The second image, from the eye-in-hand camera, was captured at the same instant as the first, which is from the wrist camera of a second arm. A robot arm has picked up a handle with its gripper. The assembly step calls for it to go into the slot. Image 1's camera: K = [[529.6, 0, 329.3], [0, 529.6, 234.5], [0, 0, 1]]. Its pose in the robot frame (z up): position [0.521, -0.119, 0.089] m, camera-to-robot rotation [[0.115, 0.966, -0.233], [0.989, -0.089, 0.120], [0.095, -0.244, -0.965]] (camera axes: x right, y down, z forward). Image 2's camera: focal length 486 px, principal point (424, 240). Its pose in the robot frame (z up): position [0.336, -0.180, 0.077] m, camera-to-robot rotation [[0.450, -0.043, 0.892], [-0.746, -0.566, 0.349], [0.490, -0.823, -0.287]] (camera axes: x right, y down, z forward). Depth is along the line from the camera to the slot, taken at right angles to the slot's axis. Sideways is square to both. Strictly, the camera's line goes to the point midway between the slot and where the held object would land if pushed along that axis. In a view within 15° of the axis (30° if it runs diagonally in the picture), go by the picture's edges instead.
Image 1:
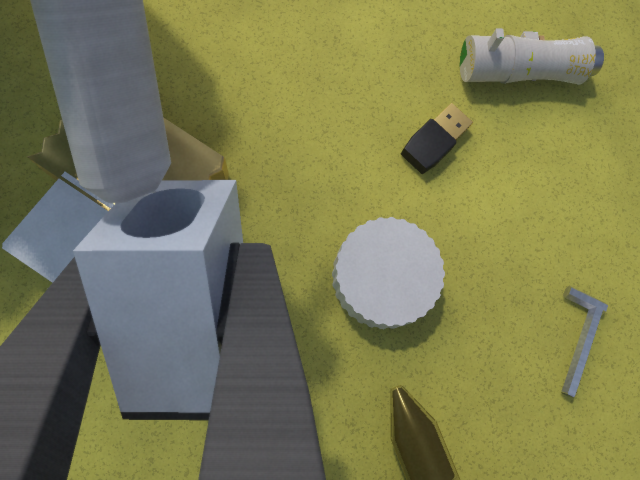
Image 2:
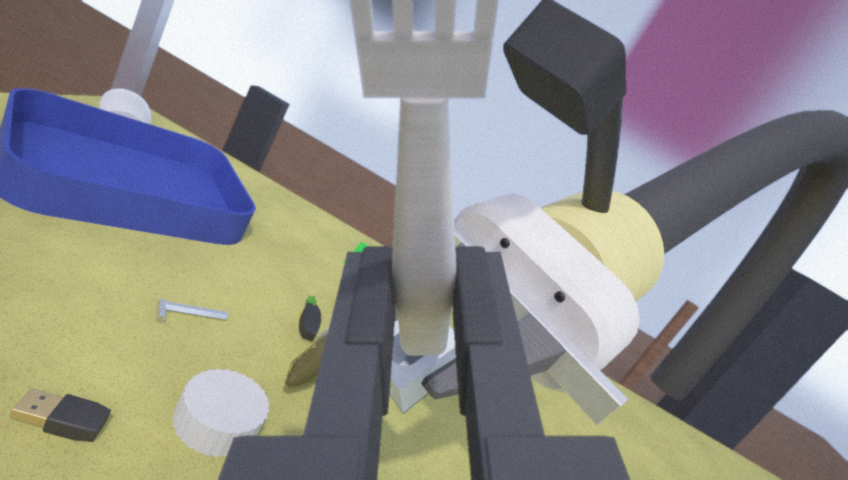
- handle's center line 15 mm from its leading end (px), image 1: (113, 109)
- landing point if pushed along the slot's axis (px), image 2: (424, 351)
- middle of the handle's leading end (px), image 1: (131, 192)
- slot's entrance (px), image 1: (164, 210)
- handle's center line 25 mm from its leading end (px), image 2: (424, 320)
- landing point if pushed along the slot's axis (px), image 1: (136, 213)

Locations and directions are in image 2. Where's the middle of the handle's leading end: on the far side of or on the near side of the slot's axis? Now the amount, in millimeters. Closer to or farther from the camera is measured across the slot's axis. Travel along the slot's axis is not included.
3.4 mm to the near side

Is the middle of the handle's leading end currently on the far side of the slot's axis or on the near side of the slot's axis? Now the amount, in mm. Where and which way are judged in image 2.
3.4 mm to the near side
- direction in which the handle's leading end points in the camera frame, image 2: [0.00, 0.53, 0.85]
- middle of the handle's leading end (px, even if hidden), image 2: (424, 347)

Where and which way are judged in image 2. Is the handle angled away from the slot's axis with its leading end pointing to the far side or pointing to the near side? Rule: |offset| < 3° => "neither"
neither
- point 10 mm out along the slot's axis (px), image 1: (154, 159)

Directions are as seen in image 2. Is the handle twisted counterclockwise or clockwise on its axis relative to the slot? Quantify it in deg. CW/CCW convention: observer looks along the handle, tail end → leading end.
38° clockwise
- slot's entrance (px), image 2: (413, 342)
